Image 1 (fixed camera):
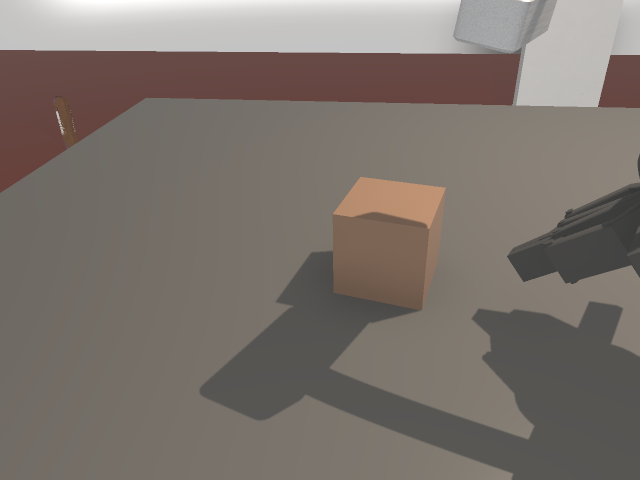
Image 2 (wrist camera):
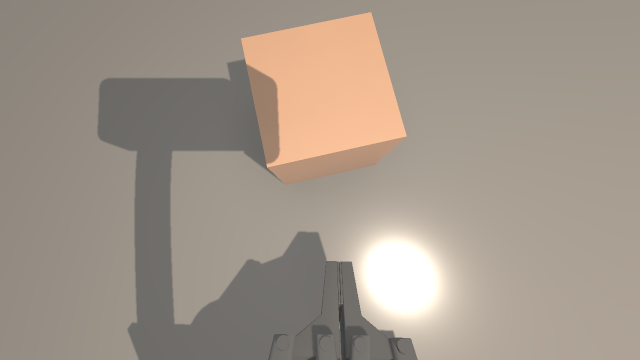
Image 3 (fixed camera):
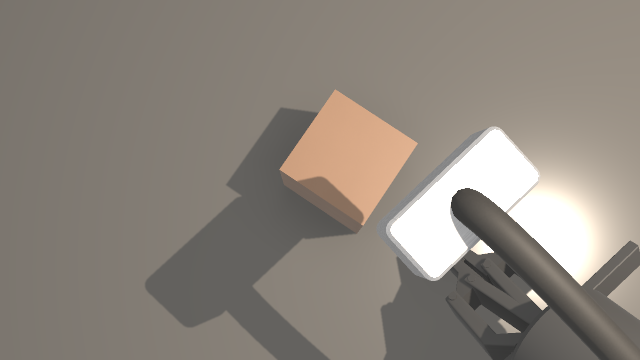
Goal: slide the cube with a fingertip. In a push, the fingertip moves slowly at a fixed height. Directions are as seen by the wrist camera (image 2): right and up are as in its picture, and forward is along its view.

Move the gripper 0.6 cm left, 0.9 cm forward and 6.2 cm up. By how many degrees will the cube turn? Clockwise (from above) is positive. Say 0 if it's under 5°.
0

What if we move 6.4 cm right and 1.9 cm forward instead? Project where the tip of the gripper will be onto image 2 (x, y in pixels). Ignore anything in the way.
(450, 259)

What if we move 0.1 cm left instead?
(336, 271)

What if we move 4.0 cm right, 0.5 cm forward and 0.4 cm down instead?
(416, 275)

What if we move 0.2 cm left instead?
(332, 271)
